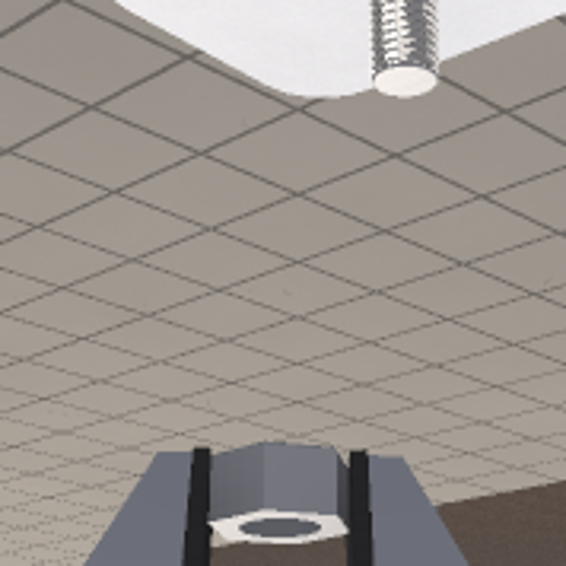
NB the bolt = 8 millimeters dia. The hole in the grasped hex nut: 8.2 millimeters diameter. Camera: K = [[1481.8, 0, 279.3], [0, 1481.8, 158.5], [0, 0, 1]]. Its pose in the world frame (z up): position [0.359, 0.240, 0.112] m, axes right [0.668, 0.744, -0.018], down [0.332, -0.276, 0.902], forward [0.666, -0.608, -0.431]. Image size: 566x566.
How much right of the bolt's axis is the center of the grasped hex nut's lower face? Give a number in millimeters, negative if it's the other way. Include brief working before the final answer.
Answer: Leading end at (279,460), bolt at (405,81)
Gap along the axis ≈ 44.7 mm
Pushed straight on, it lands at (286,72)
Its miss has a component of 118.5 px left
Scale that way ≈ 8.75 px/mm
Offset = 118.5 / 8.75 = 13.5 mm
Final answer: -13.5
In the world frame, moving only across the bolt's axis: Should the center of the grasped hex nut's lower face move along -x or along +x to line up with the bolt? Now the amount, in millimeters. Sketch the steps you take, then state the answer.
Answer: Move right ≈ 13.6 mm, along [0.64, 0.77, 0.00]
Move farther from the camera ≈ 2.4 mm, along [0.77, -0.64, 0.00]
x: 13.6 × 0.64 + 2.4 × 0.77 = 10.6 mm
Final answer: 10.6 mm +x
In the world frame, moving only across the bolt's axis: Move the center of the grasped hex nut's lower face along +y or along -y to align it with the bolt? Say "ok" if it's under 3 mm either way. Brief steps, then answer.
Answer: Move right ≈ 13.6 mm, along [0.64, 0.77, 0.00]
Move farther from the camera ≈ 2.4 mm, along [0.77, -0.64, 0.00]
y: 13.6 × 0.77 + 2.4 × -0.64 = 8.9 mm
Final answer: +y
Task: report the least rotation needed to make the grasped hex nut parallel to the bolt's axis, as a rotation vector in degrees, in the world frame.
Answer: [2, 0, 0]
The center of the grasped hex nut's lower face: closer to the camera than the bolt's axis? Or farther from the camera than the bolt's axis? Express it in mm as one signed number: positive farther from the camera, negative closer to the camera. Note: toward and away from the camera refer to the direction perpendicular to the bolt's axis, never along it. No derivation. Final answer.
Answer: -2.4
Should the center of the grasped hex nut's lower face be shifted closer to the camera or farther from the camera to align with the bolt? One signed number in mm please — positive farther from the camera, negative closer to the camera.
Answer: 2.4
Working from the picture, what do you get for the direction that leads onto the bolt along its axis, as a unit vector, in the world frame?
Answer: [0.00, 0.00, -1.00]
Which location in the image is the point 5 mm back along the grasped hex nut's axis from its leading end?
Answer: (280,509)
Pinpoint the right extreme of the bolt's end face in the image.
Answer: (438,81)
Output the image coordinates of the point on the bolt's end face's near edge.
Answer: (406,65)
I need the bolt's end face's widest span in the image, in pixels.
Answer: 67
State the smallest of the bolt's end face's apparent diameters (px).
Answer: 32
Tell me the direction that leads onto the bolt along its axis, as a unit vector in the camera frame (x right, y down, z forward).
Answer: [0.02, -0.90, 0.43]
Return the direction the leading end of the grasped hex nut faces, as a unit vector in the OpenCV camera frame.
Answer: [0.00, -0.89, 0.46]
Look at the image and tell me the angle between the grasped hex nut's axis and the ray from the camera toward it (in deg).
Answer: 74
